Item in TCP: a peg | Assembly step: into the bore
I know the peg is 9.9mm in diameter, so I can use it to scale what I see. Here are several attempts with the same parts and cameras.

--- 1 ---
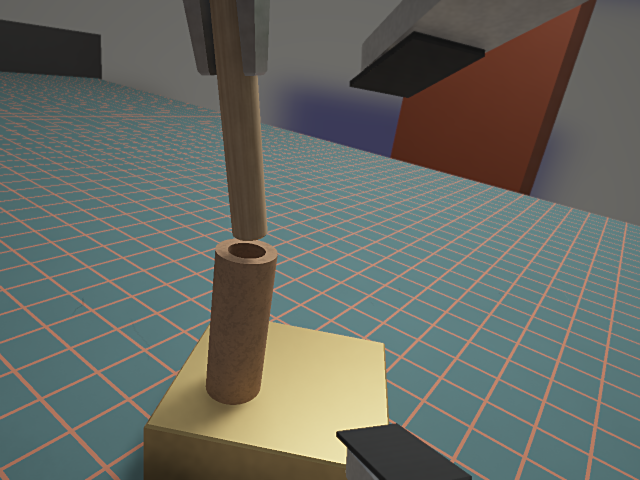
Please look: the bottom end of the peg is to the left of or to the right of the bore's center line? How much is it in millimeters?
0.5 mm right
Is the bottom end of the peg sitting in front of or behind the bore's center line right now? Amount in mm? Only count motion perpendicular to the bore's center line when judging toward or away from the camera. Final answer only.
3.9 mm in front
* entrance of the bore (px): (247, 250)
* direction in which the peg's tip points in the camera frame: [0.01, 0.92, 0.39]

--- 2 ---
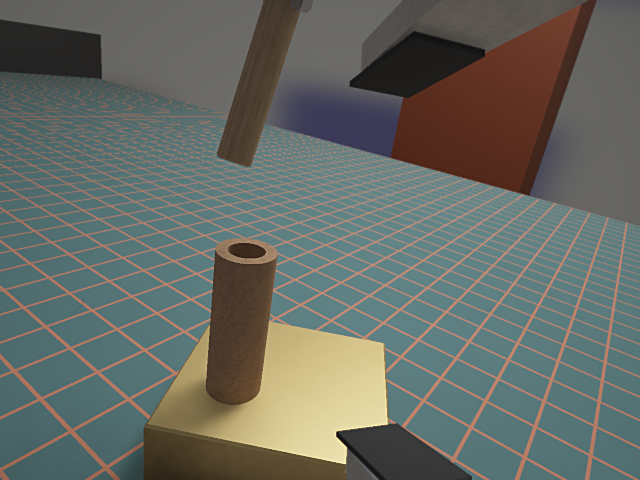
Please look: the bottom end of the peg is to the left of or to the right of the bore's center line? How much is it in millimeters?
6.1 mm left
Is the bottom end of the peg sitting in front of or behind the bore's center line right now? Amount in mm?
2.3 mm behind
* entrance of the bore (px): (247, 250)
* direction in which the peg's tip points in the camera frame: [-0.33, 0.94, 0.13]

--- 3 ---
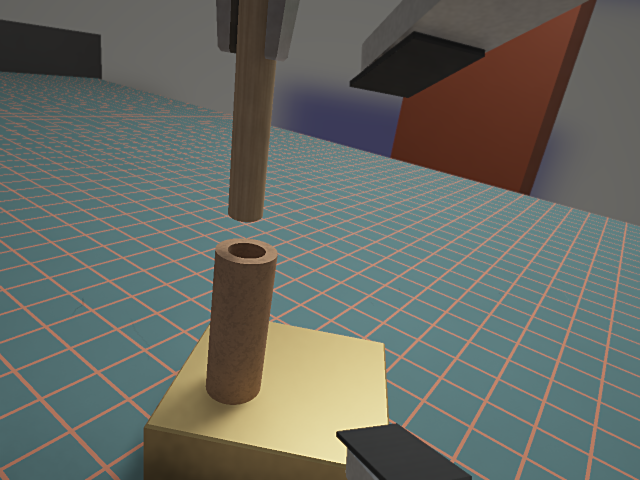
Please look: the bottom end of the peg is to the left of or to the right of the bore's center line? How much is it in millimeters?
1.4 mm left
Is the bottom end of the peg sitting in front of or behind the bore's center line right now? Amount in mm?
0.7 mm in front
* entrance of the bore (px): (247, 250)
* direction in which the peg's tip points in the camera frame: [-0.13, 0.90, 0.41]

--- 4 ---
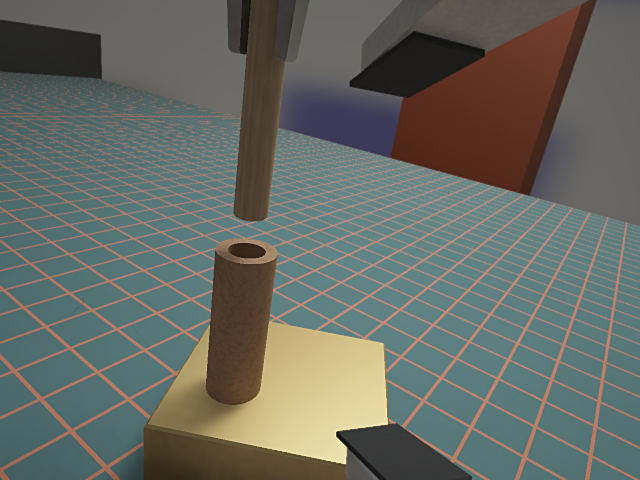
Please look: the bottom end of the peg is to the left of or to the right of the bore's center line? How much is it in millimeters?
0.0 mm
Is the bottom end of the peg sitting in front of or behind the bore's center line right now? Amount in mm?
0.0 mm
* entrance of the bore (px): (247, 250)
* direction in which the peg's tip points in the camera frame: [-0.15, 0.92, 0.37]

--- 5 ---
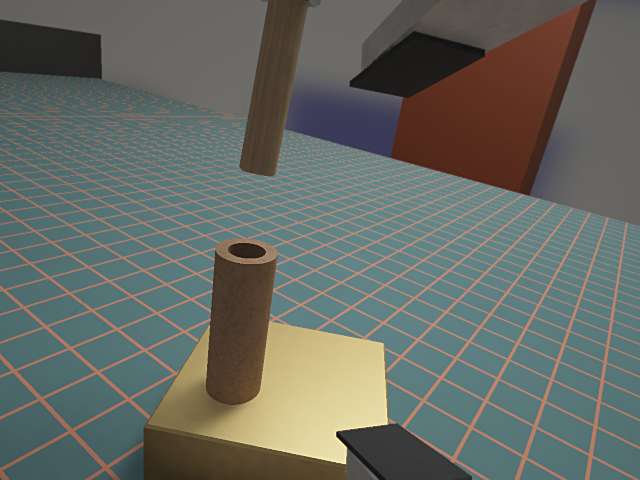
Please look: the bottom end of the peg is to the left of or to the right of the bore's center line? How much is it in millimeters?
0.6 mm right
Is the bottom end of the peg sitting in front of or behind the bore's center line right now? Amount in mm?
3.2 mm in front
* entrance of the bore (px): (247, 250)
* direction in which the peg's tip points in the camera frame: [-0.21, 0.95, 0.21]

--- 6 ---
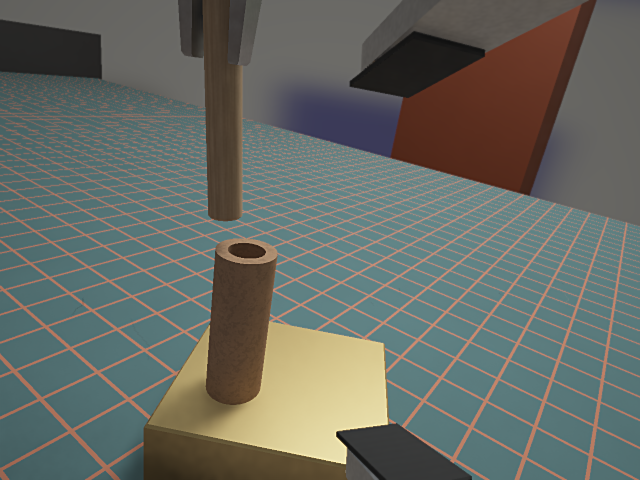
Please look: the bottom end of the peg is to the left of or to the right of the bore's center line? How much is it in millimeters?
7.1 mm left
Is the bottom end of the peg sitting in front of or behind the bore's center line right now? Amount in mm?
4.2 mm behind
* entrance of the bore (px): (247, 250)
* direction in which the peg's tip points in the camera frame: [-0.06, 0.94, 0.34]

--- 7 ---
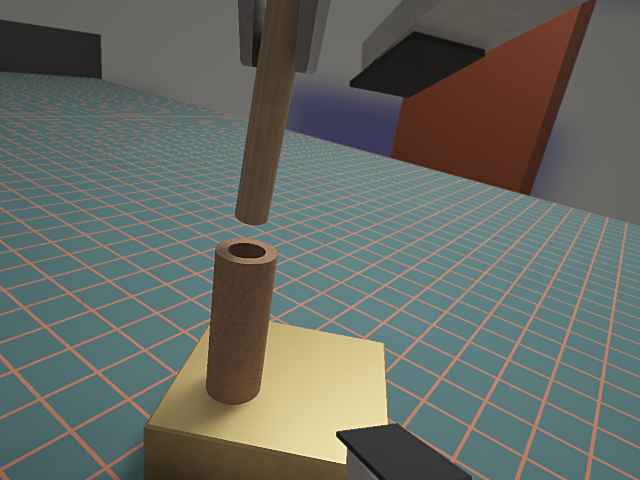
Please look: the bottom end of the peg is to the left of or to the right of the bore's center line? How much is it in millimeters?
0.3 mm right
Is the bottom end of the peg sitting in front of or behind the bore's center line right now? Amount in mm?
3.4 mm behind
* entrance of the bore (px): (247, 250)
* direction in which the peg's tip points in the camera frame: [-0.22, 0.87, 0.44]

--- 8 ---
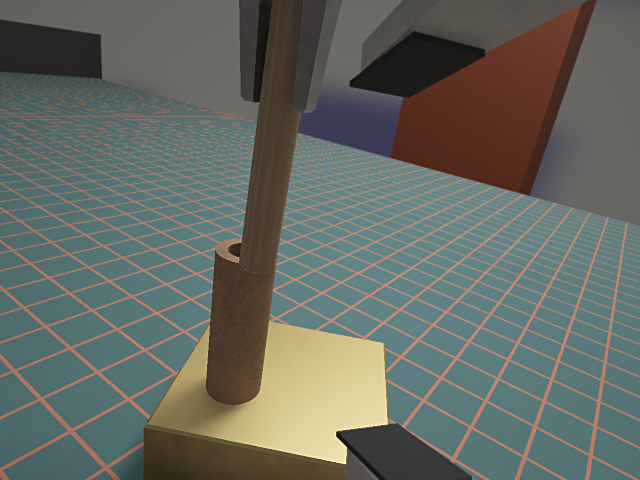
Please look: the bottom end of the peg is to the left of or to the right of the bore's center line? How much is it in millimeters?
3.3 mm right
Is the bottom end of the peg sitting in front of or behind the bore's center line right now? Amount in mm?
12.3 mm in front
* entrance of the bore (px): (247, 250)
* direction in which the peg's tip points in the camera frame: [-0.18, 0.91, 0.38]
